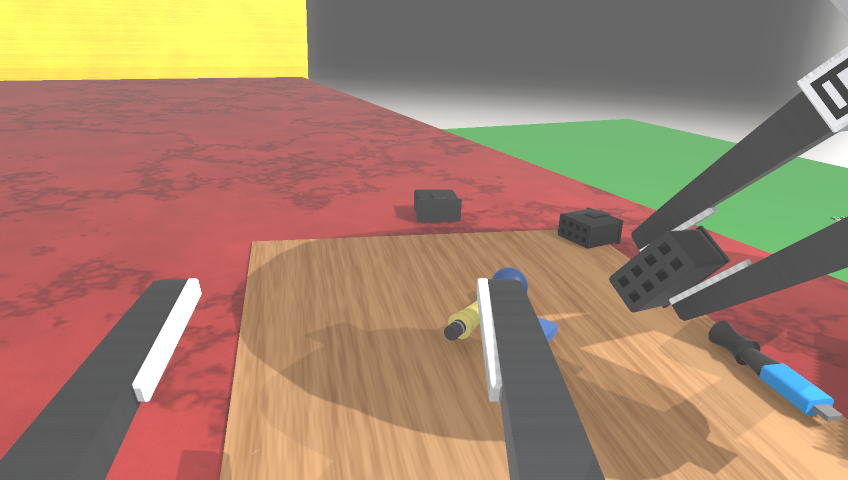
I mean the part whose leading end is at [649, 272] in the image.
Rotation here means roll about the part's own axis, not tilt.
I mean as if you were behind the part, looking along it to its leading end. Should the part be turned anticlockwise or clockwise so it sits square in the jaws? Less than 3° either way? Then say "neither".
anticlockwise
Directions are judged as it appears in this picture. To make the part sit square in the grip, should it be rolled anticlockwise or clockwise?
clockwise
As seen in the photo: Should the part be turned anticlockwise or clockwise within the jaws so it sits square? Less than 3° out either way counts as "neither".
clockwise
